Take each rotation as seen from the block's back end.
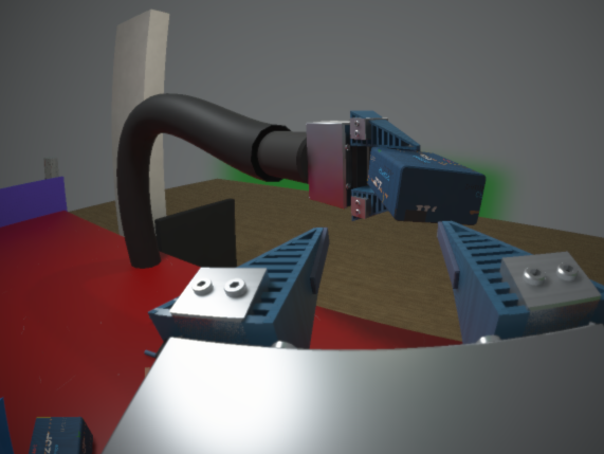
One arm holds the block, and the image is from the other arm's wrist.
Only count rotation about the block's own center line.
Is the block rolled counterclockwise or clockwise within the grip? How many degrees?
counterclockwise, 7°
